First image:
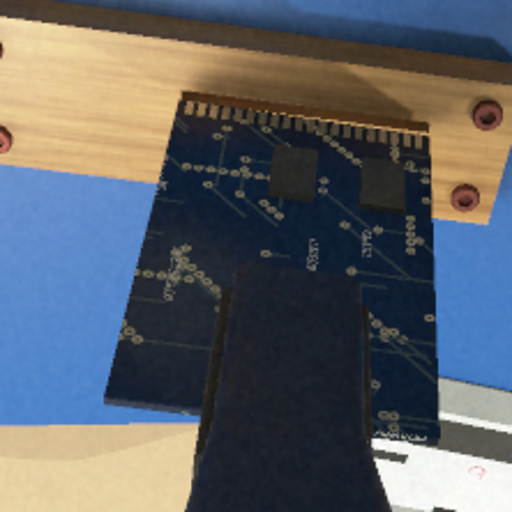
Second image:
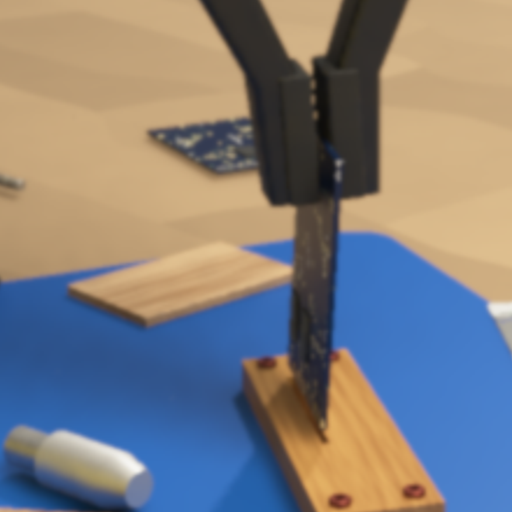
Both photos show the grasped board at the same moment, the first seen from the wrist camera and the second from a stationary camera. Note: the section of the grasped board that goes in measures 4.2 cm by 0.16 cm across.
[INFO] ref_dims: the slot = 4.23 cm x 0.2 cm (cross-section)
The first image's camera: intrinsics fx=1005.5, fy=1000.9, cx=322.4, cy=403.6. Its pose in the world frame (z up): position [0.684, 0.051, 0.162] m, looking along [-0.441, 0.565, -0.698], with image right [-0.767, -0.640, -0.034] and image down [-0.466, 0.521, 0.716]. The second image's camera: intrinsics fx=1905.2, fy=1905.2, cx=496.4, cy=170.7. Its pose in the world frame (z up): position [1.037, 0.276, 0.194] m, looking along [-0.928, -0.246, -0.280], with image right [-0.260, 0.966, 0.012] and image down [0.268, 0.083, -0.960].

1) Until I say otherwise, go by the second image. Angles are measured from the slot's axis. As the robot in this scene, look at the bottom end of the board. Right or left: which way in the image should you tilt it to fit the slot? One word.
right
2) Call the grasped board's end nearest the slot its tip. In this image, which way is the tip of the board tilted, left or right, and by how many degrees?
Left, 4 degrees
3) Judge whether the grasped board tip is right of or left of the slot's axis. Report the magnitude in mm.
0.1 mm left
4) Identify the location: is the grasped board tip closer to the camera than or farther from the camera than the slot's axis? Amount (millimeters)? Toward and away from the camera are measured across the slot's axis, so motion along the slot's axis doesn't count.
0.0 mm
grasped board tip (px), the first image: (305, 121)
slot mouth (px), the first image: (306, 111)
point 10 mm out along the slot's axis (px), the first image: (303, 143)
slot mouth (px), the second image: (307, 408)
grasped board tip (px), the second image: (306, 395)
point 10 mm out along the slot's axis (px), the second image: (306, 370)
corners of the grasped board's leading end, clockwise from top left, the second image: (287, 364), (293, 364), (327, 430), (320, 430)
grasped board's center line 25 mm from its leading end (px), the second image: (311, 298)
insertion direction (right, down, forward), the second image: [-0.01, 0.96, 0.28]
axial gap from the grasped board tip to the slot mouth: 3.4 mm
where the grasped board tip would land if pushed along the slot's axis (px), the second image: (306, 408)
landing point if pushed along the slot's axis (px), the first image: (306, 110)
